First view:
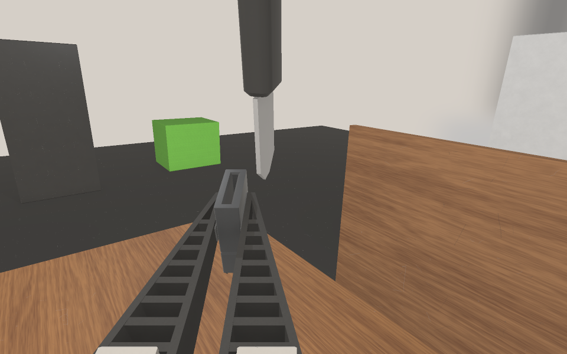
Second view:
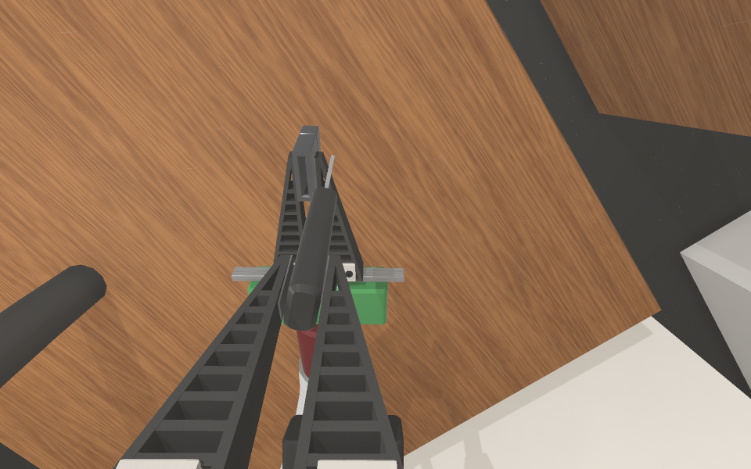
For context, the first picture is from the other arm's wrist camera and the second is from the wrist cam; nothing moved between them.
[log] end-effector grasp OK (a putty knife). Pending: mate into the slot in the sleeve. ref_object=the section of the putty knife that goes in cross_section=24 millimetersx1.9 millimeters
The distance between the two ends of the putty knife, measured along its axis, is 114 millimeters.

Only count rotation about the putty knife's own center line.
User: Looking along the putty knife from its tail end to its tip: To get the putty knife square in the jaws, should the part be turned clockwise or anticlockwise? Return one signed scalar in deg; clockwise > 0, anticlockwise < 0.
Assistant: -12.9

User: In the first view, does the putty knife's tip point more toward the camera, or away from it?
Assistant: away
